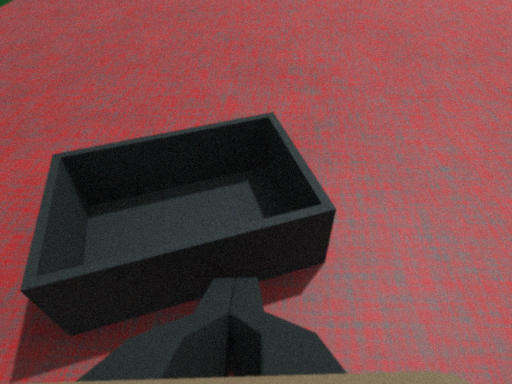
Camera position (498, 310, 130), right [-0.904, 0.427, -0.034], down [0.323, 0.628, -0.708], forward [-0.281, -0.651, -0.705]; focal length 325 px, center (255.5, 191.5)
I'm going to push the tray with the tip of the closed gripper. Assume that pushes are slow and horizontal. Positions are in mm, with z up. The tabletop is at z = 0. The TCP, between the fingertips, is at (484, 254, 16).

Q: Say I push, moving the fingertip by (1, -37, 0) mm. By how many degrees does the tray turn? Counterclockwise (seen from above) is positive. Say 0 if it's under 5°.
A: 0
